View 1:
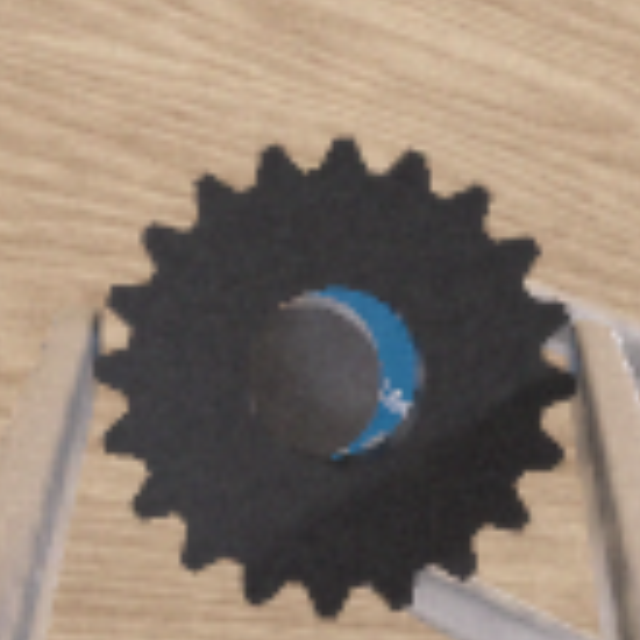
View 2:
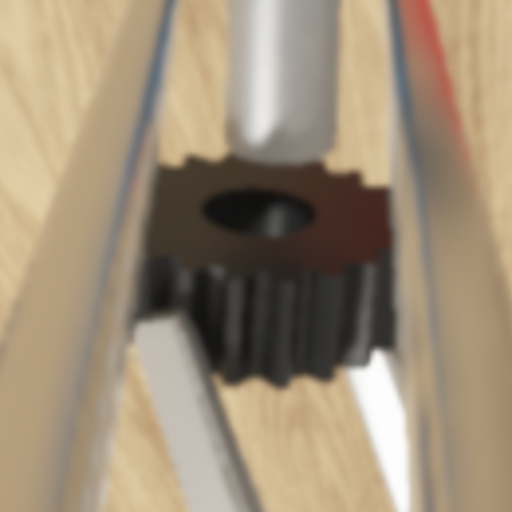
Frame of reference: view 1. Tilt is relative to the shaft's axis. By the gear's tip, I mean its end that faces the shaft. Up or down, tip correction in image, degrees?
Up 2°
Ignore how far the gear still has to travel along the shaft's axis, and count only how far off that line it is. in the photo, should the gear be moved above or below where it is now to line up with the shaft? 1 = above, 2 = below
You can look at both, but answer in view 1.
2
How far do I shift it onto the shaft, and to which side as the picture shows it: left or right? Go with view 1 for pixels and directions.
1.9 mm to the left
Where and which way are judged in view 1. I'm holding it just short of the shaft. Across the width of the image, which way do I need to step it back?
To the left.
